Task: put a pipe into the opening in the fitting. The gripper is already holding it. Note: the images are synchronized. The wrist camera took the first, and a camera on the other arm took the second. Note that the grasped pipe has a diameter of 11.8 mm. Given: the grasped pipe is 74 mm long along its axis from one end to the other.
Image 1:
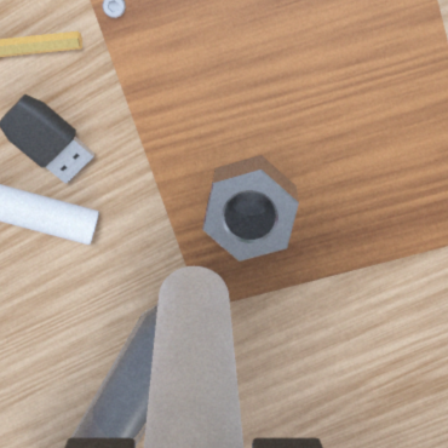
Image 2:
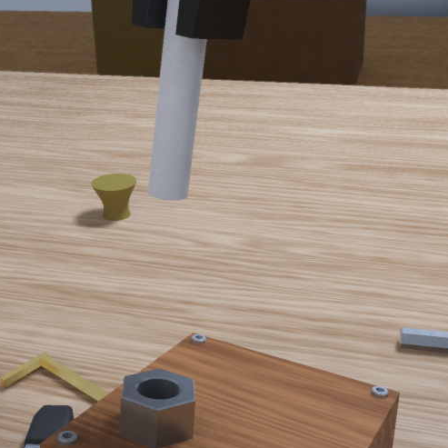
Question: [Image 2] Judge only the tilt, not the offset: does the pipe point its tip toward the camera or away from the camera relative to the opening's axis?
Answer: away

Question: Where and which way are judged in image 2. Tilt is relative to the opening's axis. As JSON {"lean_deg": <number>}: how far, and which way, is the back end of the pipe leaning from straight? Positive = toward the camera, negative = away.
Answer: {"lean_deg": 4}

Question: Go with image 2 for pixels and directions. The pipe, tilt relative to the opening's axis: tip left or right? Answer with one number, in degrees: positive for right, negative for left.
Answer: -3

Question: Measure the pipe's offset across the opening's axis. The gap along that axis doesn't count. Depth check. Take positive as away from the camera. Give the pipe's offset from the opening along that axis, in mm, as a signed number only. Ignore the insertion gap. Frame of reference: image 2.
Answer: +11.5

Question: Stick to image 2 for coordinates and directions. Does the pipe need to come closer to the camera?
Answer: Yes.
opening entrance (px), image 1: [249, 216]
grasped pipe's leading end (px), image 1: [193, 298]
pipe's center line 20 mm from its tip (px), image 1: [193, 366]
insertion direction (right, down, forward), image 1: [0.09, -0.26, 0.96]
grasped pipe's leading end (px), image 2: [167, 193]
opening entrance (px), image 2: [158, 387]
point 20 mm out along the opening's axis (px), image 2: [161, 325]
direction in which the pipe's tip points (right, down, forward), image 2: [-0.11, 0.95, 0.29]
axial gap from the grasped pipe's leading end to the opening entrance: 56.6 mm
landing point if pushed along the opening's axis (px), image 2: [158, 369]
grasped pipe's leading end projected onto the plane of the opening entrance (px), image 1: [214, 187]

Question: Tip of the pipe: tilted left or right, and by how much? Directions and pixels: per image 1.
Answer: Left by 5°

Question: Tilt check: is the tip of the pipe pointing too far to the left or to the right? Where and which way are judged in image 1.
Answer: left
